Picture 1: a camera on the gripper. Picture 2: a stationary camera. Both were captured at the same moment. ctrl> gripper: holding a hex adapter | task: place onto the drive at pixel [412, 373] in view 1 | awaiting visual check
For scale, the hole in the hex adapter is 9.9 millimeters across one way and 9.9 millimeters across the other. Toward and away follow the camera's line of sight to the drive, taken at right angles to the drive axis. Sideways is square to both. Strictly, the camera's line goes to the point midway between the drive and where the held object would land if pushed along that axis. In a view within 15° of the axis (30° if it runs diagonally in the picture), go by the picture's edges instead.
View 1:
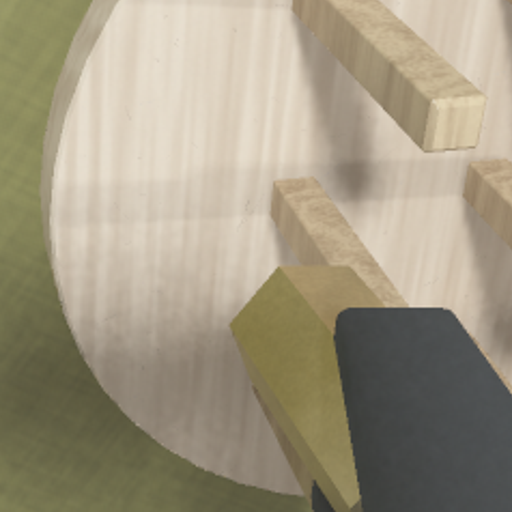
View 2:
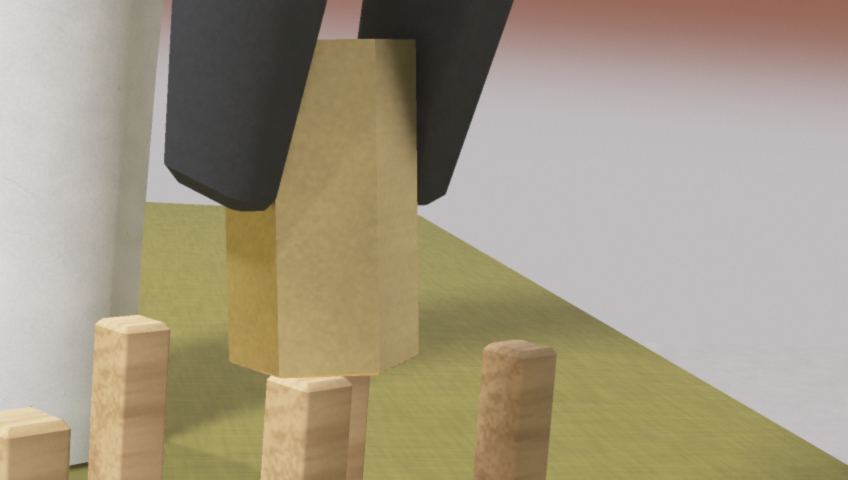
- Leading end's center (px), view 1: (298,322)
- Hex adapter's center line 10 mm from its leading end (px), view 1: (327,360)
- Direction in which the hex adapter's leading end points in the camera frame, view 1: [-0.25, -0.39, 0.89]
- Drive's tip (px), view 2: (310,375)
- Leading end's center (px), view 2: (324,359)
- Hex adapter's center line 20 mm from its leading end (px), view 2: (321,200)
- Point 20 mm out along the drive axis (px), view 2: (319,243)
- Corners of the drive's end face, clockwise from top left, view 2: (272,372), (312,367), (347,377), (307,383)
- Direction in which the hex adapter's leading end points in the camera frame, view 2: [0.01, 0.99, 0.12]
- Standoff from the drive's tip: 10.2 mm
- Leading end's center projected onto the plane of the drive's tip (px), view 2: (319,439)
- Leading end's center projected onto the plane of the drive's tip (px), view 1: (275,283)

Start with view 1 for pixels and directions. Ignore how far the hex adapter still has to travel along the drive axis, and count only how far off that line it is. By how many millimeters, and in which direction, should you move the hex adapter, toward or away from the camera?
33.7 mm away from the camera

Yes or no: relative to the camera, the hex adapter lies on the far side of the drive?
No

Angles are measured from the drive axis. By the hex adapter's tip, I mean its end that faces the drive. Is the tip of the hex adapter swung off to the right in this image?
No.

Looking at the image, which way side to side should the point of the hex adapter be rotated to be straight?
Right

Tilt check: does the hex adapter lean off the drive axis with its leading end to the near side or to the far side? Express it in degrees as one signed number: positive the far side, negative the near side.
+1

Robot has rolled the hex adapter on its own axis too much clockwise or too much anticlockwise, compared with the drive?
anticlockwise

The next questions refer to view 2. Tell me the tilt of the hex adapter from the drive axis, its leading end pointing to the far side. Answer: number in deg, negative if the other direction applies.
-1

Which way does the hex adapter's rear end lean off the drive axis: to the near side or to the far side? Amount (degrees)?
Far side, 1°

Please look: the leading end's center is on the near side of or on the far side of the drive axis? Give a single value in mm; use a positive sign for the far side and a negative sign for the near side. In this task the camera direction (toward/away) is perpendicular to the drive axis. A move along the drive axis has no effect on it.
-35.5
